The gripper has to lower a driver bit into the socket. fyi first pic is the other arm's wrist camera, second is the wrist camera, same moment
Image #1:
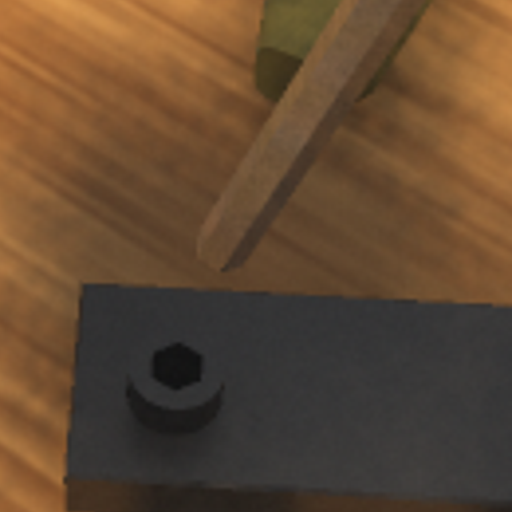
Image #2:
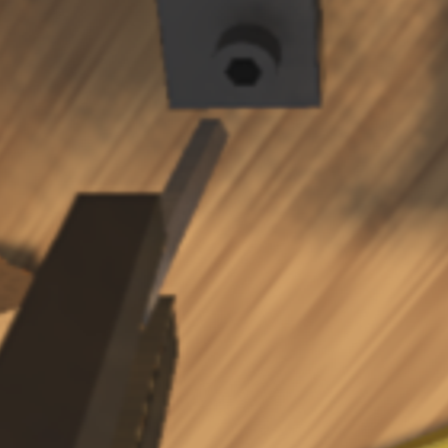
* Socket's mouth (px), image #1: (177, 366)
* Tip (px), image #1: (219, 251)
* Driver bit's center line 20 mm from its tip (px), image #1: (312, 108)
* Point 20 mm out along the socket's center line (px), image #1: (187, 243)
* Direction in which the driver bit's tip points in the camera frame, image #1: [-0.23, 0.41, 0.89]
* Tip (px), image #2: (211, 134)
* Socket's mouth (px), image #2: (243, 72)
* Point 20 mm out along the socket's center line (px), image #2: (219, 166)
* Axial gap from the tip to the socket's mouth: 17.3 mm
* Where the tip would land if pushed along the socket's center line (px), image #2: (233, 55)
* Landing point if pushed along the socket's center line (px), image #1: (206, 356)
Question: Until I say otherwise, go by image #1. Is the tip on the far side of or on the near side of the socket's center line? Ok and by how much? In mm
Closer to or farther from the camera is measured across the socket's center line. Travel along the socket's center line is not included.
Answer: 1.3 mm to the far side
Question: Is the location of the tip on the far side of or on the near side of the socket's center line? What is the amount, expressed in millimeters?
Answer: 1.3 mm to the far side
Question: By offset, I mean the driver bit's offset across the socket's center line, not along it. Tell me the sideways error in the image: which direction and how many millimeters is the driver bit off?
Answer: Right, 2.6 mm
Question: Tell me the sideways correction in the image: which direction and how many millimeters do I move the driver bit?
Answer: Left, 2.6 mm
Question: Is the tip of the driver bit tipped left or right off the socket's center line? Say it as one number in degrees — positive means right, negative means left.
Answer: -16.0
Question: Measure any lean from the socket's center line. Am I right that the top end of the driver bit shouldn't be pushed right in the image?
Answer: Yes
